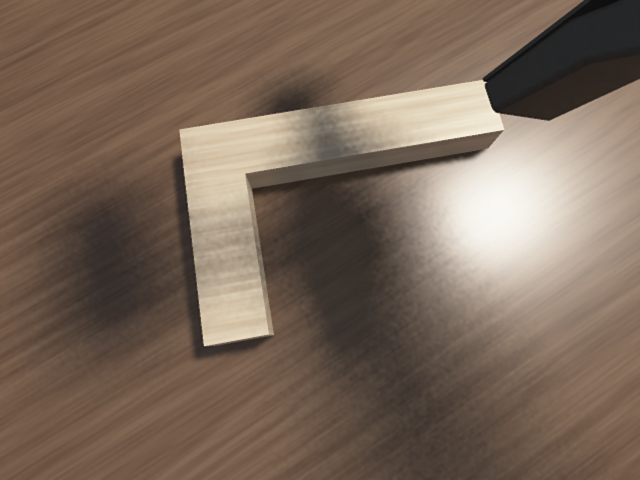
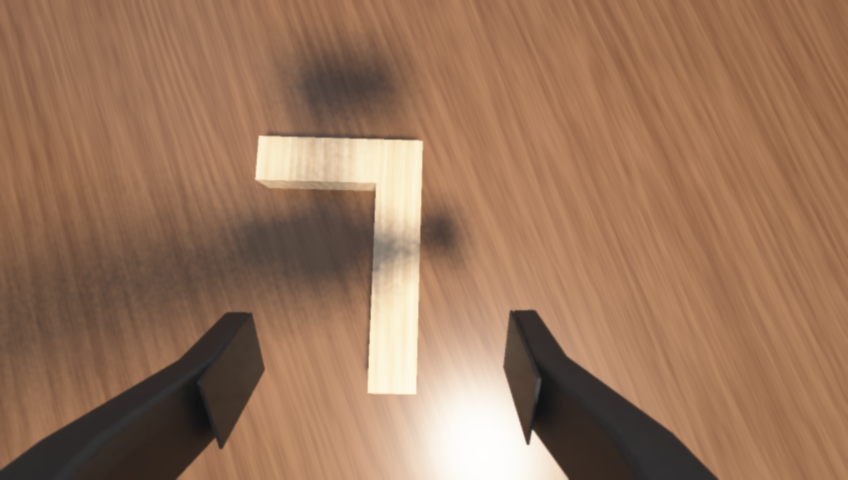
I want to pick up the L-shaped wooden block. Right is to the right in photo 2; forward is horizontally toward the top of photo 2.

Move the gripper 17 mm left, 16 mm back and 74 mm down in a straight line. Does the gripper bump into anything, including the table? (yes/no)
no
